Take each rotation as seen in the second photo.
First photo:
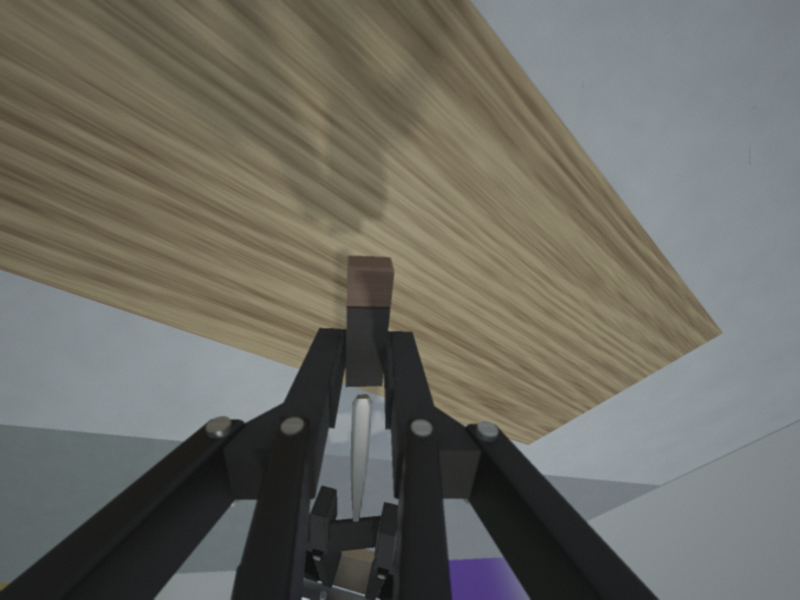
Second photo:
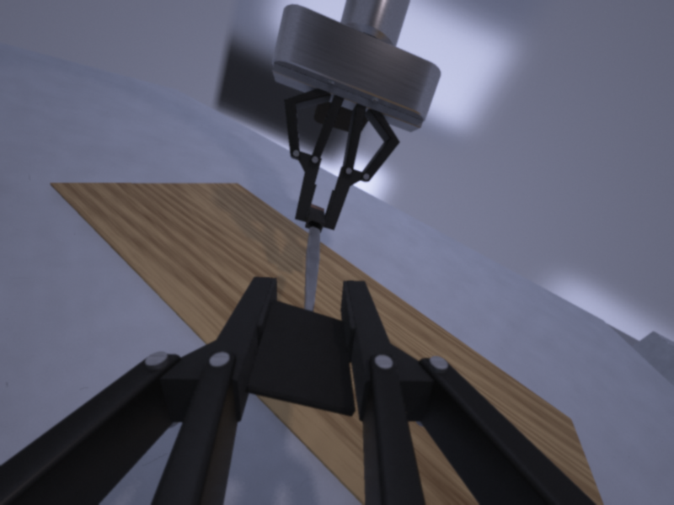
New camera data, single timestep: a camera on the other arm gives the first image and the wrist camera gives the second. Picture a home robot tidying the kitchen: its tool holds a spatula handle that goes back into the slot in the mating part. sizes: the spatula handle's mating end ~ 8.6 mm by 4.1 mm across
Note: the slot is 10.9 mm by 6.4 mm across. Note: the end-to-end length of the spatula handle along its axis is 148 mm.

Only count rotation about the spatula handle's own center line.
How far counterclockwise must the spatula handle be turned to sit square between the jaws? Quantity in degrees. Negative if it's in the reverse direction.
18.3
